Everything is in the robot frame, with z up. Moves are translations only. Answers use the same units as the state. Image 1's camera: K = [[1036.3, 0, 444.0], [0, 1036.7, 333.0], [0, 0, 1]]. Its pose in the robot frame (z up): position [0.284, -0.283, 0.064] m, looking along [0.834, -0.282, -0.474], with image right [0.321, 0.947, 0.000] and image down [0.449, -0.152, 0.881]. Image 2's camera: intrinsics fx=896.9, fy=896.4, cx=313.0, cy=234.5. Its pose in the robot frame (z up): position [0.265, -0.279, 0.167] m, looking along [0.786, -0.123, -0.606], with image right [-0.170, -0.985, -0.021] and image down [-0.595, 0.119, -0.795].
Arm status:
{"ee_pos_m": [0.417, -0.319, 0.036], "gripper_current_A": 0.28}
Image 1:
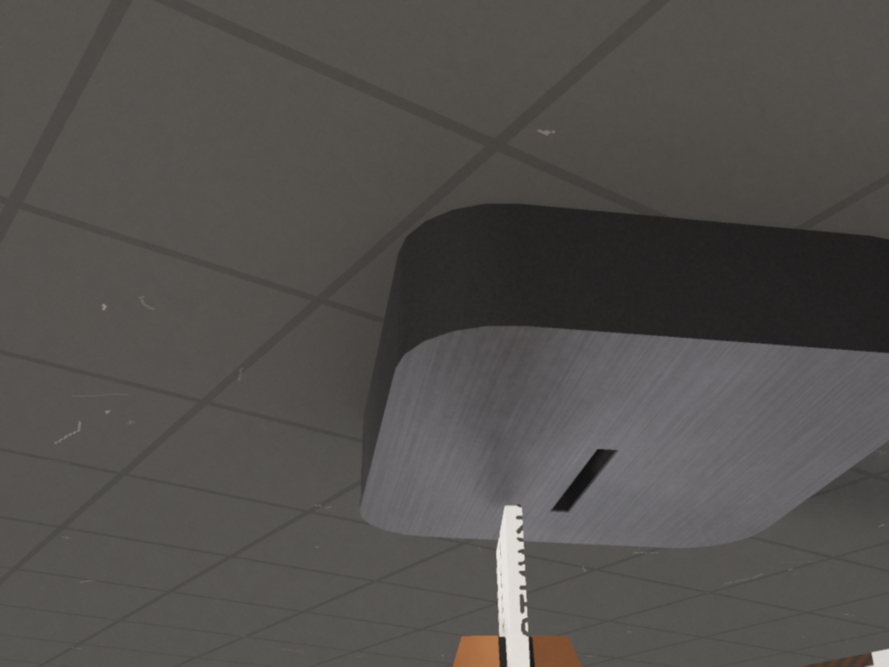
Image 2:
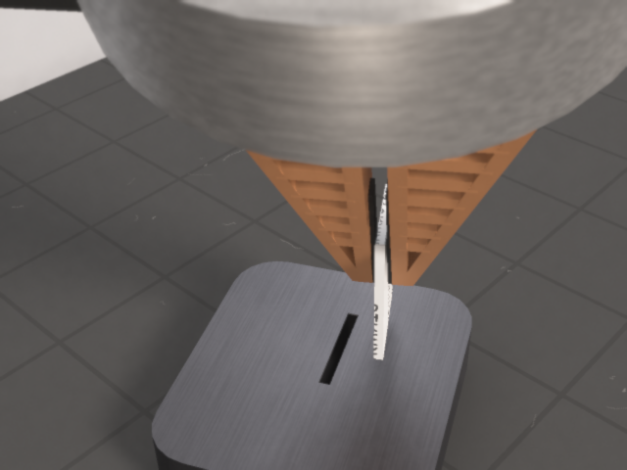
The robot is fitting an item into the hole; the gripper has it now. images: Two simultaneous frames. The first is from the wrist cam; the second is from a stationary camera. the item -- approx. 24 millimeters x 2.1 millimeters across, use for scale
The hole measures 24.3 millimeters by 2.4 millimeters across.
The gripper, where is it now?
[0.417, -0.319, 0.036]

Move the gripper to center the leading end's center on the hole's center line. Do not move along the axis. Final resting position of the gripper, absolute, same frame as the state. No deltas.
[0.417, -0.308, 0.036]

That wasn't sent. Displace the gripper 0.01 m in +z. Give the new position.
[0.417, -0.319, 0.046]
